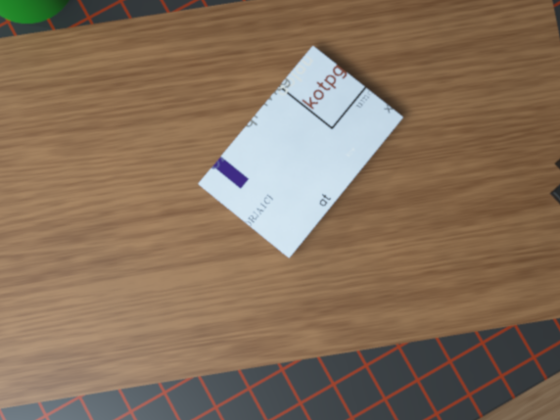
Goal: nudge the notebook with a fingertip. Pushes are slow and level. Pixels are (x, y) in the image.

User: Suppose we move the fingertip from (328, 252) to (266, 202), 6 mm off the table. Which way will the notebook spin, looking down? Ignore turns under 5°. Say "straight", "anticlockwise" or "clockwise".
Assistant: clockwise
